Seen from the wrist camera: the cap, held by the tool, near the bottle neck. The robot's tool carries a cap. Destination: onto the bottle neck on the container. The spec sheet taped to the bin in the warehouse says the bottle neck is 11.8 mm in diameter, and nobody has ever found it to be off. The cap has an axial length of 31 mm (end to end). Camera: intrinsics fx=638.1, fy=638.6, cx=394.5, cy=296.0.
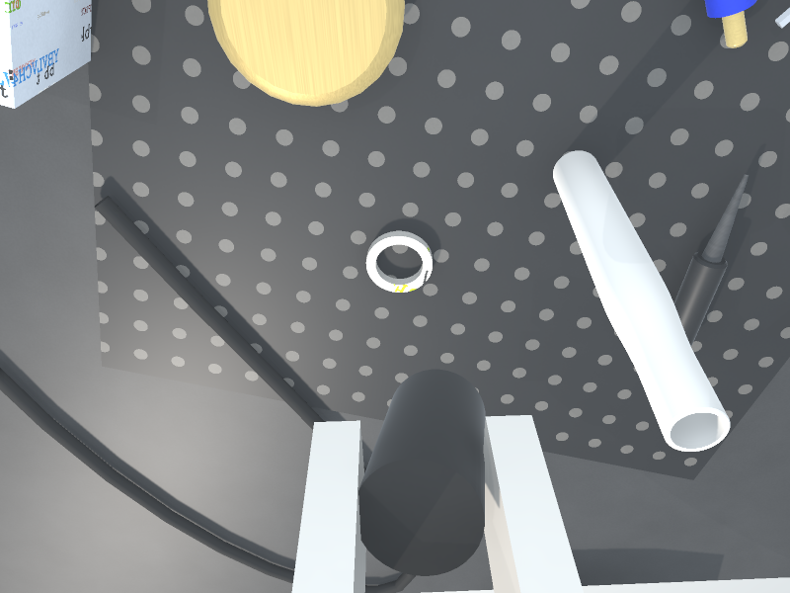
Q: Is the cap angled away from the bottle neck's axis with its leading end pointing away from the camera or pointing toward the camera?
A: Away
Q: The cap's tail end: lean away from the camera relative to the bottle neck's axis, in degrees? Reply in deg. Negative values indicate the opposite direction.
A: -22
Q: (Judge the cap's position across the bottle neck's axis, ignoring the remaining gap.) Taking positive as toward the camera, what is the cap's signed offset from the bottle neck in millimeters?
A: +25 mm
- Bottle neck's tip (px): (697, 431)
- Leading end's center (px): (437, 413)
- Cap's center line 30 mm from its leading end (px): (419, 512)
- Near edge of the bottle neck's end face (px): (694, 409)
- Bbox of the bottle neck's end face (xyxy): [664, 408, 730, 452]
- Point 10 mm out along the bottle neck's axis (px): (717, 474)
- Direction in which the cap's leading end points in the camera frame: [0.14, -0.24, 0.96]
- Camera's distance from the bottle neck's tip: 13.3 cm
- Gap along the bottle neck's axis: 7 mm
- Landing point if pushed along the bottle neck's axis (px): (436, 386)
